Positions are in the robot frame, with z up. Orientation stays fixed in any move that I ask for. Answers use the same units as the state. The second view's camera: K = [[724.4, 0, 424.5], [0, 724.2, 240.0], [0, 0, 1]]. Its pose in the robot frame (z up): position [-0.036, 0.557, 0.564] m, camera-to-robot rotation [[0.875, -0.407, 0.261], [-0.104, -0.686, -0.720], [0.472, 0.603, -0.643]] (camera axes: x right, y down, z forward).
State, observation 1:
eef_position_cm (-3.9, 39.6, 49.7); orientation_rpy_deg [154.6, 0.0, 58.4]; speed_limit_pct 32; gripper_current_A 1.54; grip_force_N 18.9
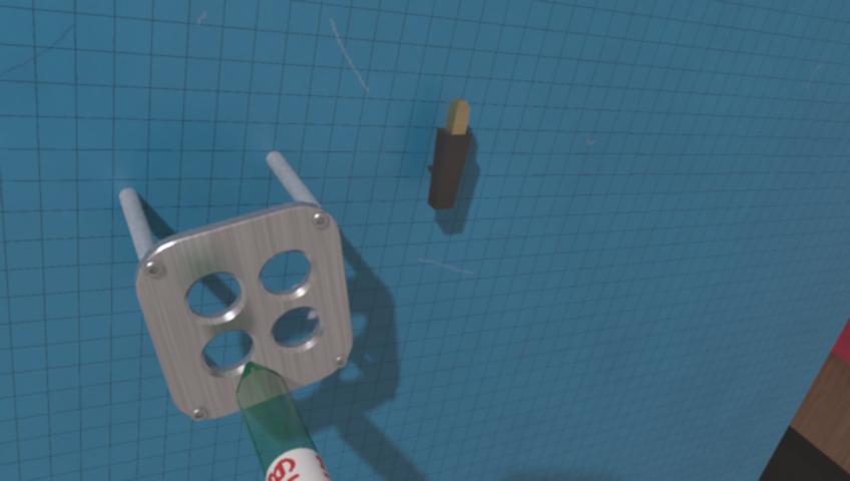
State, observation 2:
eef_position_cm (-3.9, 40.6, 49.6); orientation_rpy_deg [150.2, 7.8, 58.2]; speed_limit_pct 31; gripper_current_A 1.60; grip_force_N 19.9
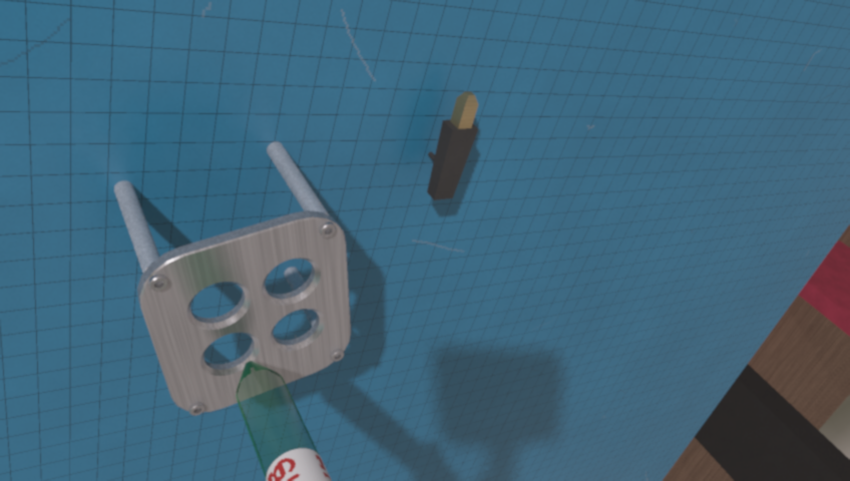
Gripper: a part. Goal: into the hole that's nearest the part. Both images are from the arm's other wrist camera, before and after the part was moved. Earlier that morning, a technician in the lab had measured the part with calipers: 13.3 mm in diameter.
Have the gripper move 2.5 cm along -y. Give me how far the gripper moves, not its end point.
(0.0, -2.5, 0.0)
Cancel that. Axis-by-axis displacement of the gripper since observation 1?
(0.0, 1.0, -0.1)
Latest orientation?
[150.2, 7.8, 58.2]
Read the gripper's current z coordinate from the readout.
49.6
